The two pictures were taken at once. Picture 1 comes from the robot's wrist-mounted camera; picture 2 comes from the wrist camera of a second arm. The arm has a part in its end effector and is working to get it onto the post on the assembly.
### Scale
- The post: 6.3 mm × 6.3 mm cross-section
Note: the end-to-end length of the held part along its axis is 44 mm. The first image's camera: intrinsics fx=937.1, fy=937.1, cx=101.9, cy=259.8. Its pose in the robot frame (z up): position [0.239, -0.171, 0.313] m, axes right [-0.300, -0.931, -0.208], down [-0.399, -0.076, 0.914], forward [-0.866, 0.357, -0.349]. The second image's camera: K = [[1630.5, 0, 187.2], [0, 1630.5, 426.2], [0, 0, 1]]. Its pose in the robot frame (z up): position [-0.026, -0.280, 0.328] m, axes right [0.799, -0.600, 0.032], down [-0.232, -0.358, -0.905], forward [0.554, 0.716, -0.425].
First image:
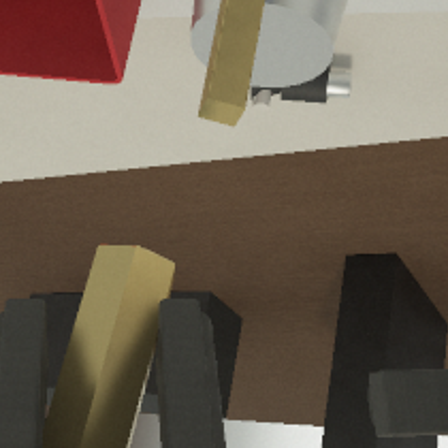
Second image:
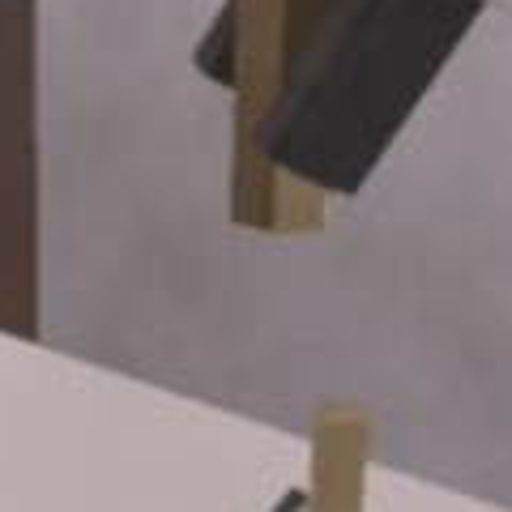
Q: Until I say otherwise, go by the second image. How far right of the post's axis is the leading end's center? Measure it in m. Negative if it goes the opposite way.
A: -0.010
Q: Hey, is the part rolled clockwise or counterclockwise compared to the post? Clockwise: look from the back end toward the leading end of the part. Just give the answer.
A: counterclockwise
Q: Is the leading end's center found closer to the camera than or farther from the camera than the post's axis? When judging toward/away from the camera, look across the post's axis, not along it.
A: farther
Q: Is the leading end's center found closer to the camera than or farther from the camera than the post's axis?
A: farther
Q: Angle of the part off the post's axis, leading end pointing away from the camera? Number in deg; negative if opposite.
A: -3
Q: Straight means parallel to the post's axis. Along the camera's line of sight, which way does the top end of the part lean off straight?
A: Away from the camera
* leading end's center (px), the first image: (137, 261)
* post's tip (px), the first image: (221, 112)
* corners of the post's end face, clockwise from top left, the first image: (207, 97), (246, 108), (234, 127), (197, 116)
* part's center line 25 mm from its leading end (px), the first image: (94, 413)
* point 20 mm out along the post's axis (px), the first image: (199, 226)
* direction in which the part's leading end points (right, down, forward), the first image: [0.27, -0.90, 0.35]
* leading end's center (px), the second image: (279, 222)
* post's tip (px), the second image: (342, 412)
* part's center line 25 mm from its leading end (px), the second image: (287, 29)
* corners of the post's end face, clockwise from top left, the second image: (313, 404), (358, 402), (371, 421), (325, 423)
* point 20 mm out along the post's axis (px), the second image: (353, 273)
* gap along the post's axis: 0.025 m
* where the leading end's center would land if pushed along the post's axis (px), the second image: (269, 394)
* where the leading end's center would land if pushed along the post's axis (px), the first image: (166, 125)
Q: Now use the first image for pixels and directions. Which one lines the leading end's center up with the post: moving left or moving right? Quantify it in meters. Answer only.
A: right, 0.008 m
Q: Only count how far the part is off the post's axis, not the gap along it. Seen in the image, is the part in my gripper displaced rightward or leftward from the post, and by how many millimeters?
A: Leftward, 8 mm
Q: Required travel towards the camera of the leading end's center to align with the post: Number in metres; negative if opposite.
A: 0.007
